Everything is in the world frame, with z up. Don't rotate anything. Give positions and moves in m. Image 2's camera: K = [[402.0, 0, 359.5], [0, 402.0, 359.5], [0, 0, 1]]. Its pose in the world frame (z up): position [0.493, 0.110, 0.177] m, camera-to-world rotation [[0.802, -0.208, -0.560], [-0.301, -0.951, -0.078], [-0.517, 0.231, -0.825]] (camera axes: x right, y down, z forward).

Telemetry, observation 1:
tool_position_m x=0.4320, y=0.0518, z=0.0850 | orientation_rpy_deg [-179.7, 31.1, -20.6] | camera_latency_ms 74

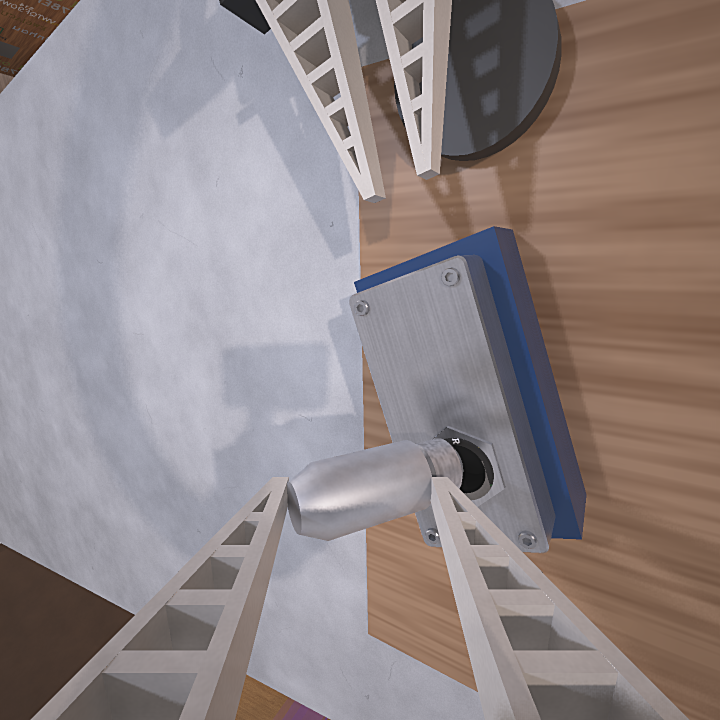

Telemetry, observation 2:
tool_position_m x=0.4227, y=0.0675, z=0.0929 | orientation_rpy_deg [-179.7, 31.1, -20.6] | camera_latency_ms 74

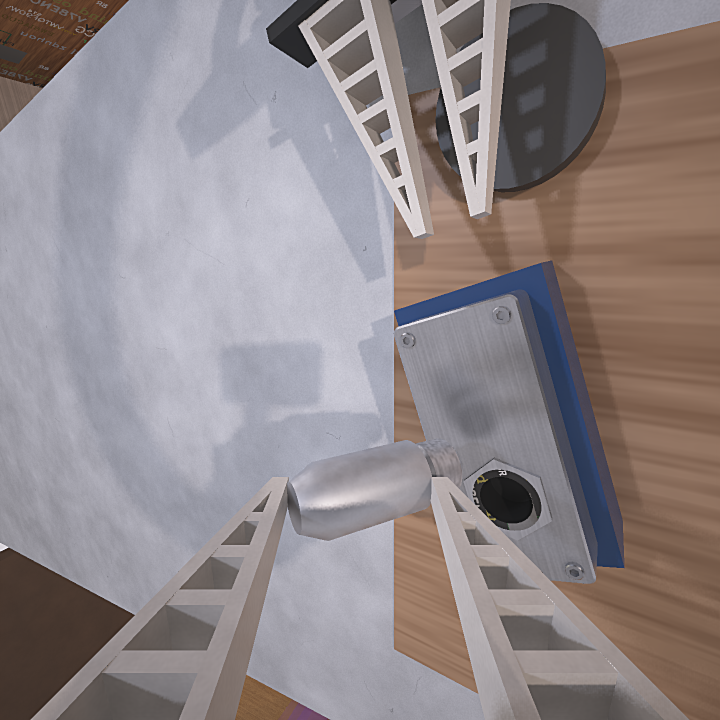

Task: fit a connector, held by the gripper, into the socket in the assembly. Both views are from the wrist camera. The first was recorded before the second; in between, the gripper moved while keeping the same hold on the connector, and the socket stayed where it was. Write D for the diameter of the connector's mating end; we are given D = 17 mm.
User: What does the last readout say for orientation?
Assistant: [-179.7, 31.1, -20.6]
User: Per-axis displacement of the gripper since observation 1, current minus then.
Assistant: x=-0.0093, y=0.0157, z=0.0079
